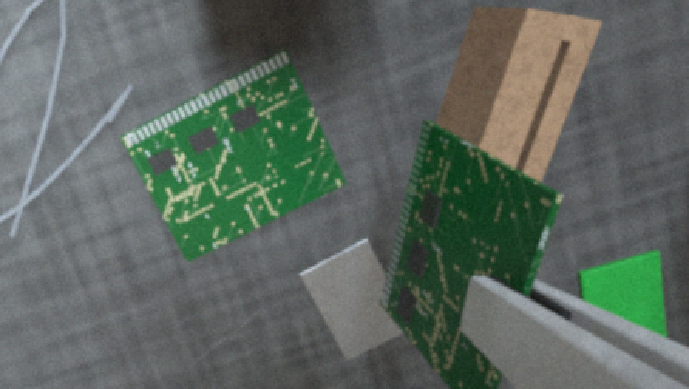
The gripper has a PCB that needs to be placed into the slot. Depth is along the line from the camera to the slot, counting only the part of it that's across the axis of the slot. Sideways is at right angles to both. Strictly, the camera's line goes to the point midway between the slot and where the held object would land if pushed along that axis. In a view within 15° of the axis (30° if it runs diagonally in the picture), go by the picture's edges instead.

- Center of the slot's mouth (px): [528, 142]
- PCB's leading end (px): [402, 216]
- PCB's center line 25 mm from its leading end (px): [455, 262]
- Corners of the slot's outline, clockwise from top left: [562, 39], [571, 41], [498, 237], [489, 236]
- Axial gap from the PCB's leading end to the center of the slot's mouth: 7.1 mm
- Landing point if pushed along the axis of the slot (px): [389, 208]
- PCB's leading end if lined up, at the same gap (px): [548, 148]
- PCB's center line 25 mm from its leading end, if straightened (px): [458, 252]
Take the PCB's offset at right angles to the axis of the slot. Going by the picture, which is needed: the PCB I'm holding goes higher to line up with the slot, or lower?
higher
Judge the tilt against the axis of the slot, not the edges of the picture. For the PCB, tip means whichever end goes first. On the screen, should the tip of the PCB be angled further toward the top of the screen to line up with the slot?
No
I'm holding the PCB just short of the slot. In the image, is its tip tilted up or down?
Up
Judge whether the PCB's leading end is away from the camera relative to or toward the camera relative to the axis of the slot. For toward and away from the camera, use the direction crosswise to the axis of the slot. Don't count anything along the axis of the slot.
Toward
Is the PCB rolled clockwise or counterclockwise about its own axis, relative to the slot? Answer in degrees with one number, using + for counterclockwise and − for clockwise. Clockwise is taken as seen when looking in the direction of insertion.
+8
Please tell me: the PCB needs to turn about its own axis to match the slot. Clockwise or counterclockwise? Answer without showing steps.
Clockwise
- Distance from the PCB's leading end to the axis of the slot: 40.5 mm
